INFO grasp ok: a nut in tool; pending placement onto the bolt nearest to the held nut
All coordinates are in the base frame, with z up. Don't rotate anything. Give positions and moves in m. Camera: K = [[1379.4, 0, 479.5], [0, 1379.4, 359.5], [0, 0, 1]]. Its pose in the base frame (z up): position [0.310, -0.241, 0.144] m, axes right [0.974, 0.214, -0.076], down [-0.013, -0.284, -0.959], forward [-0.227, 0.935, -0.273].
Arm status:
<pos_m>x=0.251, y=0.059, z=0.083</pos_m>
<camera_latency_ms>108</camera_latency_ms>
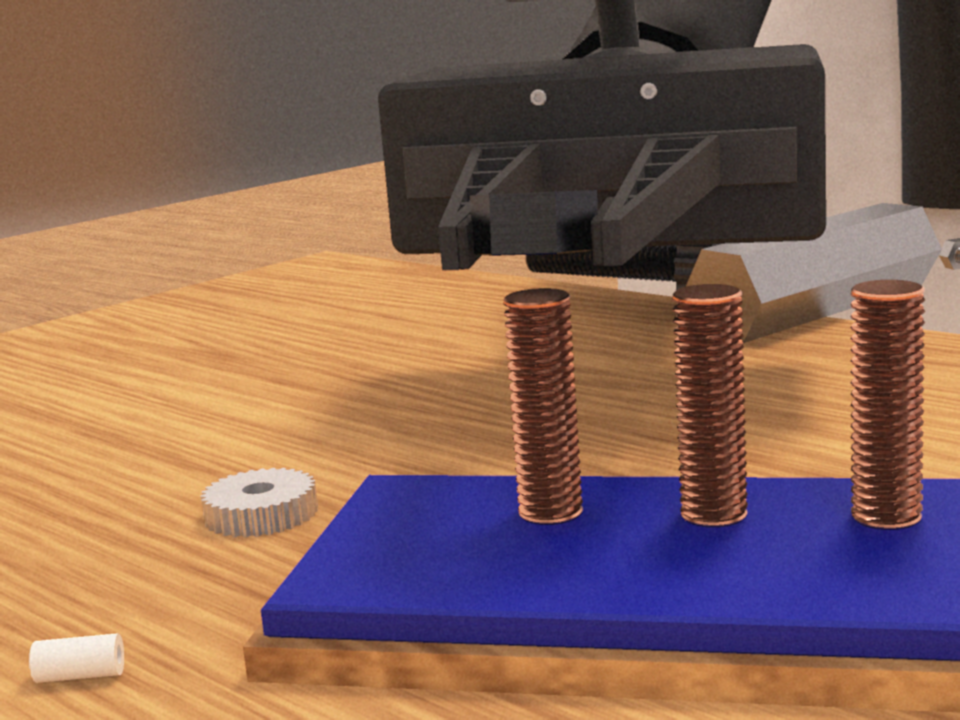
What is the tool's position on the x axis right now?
0.251 m
